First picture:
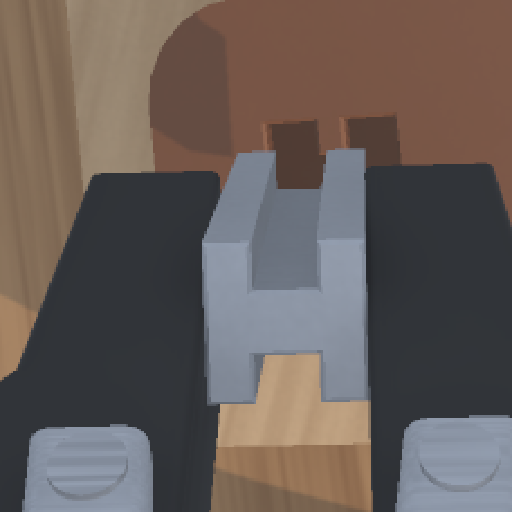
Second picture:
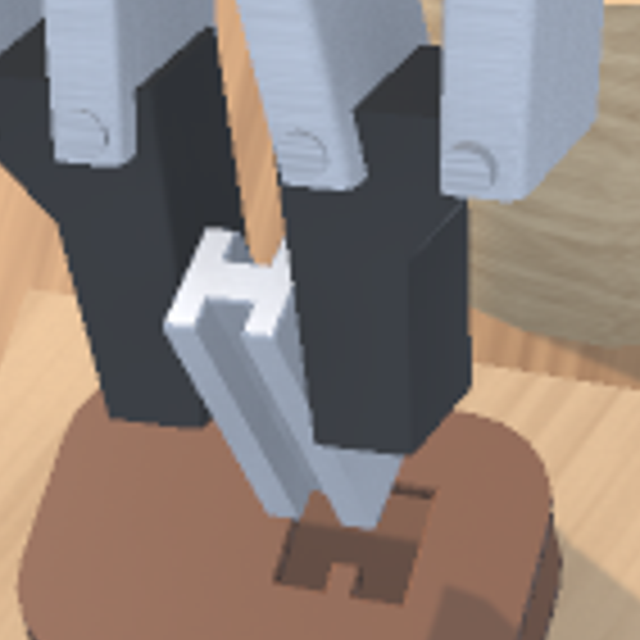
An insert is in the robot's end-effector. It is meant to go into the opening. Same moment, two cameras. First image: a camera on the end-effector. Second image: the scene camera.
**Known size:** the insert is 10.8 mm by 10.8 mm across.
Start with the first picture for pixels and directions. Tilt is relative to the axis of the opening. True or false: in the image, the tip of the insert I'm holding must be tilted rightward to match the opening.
True
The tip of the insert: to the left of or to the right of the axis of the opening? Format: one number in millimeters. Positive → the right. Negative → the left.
-0.1
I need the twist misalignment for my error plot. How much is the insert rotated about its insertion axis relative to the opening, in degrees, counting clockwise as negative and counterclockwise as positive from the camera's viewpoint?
-4.2°
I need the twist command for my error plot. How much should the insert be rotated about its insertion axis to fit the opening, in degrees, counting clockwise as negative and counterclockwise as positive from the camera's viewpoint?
4.2°
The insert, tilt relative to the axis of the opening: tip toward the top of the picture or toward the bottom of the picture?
Up
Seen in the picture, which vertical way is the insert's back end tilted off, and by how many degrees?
Down, 1.7°
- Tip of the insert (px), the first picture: (303, 212)
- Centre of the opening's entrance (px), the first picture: (334, 186)
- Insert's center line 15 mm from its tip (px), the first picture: (295, 261)
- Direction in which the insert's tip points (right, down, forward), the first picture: [0.01, -0.02, 1.00]
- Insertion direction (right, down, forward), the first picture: [0.22, 0.01, 0.98]
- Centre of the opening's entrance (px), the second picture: (355, 536)
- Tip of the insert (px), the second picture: (342, 475)
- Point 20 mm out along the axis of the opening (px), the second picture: (329, 428)
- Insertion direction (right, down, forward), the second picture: [0.04, 0.51, 0.86]
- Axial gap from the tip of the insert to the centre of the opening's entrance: 11.5 mm
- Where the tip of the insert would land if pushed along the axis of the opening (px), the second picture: (356, 536)
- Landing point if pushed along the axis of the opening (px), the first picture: (333, 187)
